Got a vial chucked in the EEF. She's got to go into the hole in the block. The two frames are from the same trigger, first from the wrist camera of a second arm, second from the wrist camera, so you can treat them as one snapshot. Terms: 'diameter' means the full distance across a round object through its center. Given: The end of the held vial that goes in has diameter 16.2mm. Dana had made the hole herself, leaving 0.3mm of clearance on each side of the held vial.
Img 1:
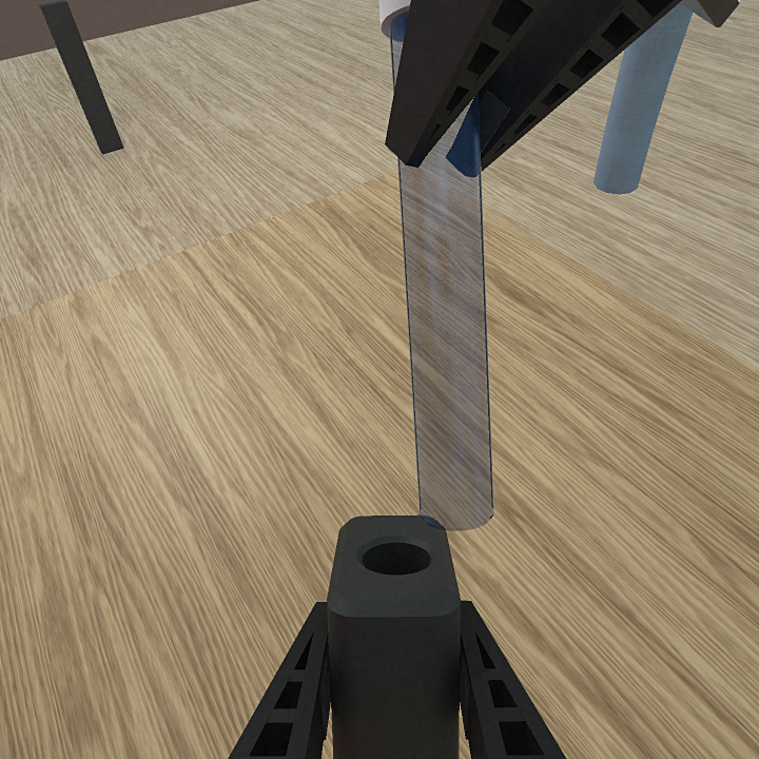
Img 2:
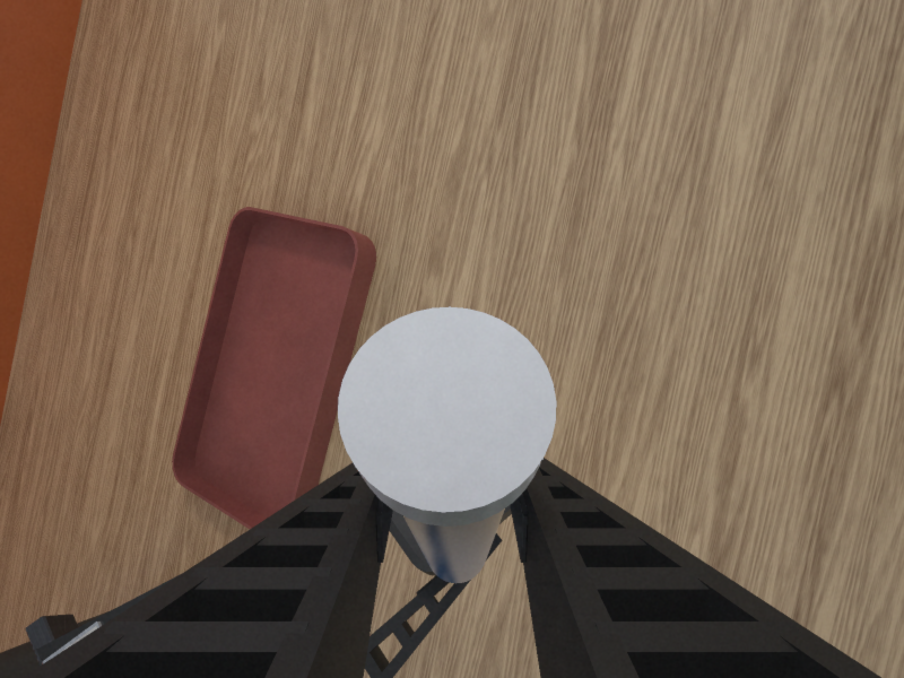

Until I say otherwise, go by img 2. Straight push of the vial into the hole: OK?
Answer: Not yet. Swing the vial's rear end 3° down in the image, pivoting on its tip. Shift the vial 0.0166 m up in the image. Then guide it straight in.
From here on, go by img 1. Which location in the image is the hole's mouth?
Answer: (396, 554)
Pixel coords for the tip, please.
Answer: (456, 516)
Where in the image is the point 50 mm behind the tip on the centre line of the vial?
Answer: (445, 286)
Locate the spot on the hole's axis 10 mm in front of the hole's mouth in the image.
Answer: (395, 515)
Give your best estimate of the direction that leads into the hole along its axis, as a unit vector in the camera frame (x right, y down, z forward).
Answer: [0.02, 0.98, 0.20]
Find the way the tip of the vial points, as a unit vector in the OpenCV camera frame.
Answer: [0.07, 0.98, 0.18]
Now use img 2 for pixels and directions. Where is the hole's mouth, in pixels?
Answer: (454, 494)
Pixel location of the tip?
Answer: (456, 550)
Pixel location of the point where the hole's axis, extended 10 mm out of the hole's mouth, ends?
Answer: (454, 488)
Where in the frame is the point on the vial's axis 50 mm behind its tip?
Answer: (454, 515)
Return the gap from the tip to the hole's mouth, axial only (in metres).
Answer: 0.0142 m
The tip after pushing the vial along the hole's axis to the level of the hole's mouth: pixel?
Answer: (456, 553)
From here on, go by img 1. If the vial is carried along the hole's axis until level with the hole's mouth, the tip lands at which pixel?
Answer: (456, 575)
